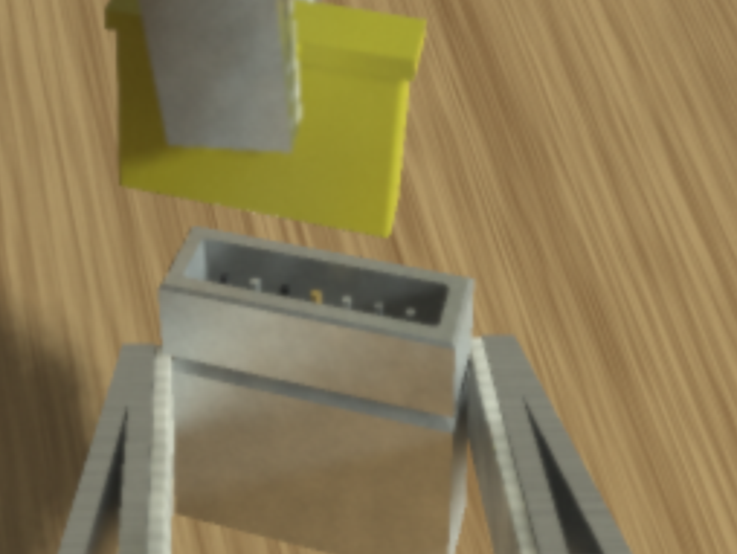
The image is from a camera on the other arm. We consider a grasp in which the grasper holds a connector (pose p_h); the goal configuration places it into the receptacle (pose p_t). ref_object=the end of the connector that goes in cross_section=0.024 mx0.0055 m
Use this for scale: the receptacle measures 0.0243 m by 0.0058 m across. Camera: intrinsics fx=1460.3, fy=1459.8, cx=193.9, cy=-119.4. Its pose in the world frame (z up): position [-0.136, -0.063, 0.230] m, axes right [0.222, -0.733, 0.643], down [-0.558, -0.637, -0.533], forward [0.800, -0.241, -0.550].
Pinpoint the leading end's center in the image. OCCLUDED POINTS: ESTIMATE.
[257, 193]
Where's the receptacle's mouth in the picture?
[315, 280]
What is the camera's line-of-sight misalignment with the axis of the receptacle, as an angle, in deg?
49°
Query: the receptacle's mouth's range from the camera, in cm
14.2 cm
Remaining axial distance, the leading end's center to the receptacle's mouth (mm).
12.9 mm
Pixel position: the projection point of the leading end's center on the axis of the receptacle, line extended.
[312, 168]
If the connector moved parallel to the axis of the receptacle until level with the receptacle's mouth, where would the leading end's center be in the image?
[262, 307]
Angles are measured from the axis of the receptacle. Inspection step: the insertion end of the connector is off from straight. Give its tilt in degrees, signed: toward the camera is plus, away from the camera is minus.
-2°
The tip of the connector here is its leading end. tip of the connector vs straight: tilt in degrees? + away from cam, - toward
+2°
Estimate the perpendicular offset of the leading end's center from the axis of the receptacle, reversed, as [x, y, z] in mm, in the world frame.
[4.4, -3.3, 2.6]
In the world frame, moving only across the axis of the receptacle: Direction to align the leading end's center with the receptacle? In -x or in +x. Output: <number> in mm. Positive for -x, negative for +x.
-4.4
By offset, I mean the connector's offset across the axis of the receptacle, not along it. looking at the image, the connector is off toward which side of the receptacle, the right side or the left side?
the left side
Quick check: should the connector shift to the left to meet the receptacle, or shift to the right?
It should shift to the right.
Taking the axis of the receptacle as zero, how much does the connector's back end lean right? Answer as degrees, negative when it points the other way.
4
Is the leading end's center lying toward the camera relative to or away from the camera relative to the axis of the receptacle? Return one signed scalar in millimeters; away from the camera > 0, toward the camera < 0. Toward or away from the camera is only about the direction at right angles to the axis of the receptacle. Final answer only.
-3.5
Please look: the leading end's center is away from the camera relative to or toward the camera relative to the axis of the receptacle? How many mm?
toward, 3.5 mm
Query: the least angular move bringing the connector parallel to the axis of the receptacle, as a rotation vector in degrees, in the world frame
[-4, 1, 0]
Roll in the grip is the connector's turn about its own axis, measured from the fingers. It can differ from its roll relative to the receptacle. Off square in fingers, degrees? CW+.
+3°
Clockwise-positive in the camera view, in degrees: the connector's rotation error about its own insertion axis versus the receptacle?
-4°
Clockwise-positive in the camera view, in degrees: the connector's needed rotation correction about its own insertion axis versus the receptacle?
4°
